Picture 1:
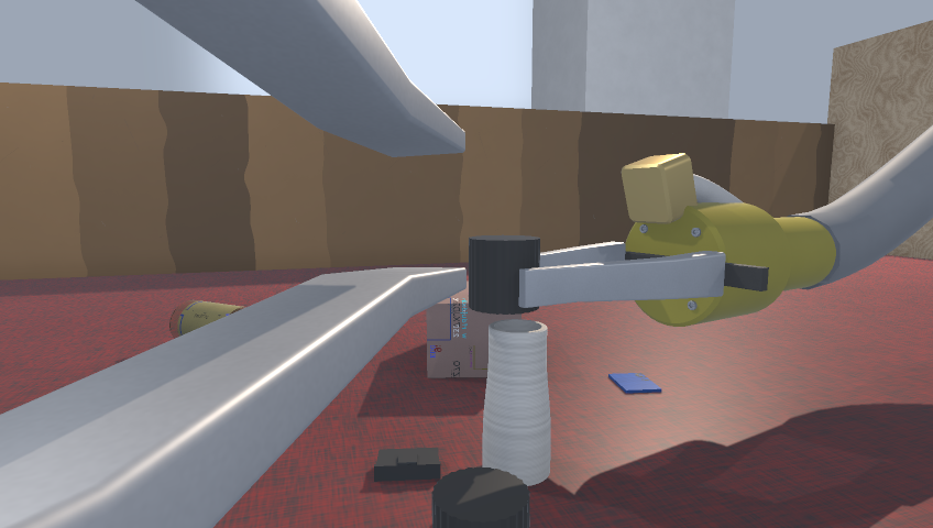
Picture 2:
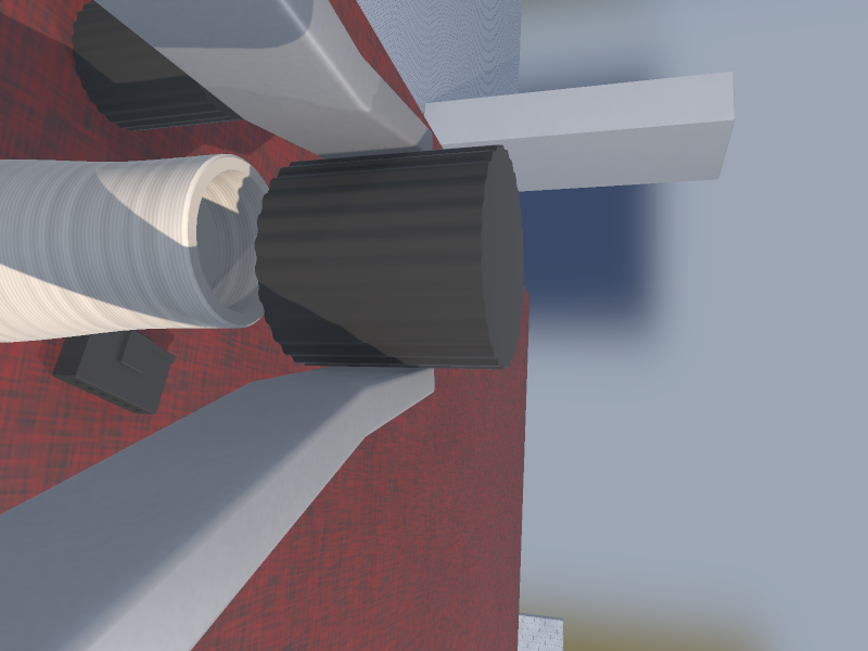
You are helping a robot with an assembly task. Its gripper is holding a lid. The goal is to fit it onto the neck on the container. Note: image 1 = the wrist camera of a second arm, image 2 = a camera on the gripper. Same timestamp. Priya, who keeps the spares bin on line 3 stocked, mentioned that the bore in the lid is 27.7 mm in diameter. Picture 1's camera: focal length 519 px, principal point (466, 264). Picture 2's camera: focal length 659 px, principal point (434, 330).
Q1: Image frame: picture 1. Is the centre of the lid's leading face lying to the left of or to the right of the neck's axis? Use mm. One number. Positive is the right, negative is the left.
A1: -6.4
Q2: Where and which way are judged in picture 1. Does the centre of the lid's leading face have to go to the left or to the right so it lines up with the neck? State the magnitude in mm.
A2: right, 6.4 mm
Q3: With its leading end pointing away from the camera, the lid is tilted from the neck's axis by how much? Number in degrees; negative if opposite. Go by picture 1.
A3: 0
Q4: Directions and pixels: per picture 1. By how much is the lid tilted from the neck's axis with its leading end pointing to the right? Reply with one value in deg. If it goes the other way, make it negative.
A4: 0
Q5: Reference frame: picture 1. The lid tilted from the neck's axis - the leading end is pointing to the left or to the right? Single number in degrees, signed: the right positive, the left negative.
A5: 0
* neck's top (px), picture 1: (517, 325)
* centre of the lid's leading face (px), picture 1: (503, 306)
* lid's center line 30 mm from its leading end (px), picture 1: (504, 240)
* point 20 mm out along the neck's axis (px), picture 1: (518, 282)
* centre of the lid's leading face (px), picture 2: (310, 264)
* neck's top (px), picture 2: (241, 242)
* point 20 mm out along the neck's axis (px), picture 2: (362, 236)
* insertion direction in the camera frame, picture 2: [-0.96, 0.00, 0.29]
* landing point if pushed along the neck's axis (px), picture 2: (261, 266)
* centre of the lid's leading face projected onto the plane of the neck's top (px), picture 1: (503, 325)
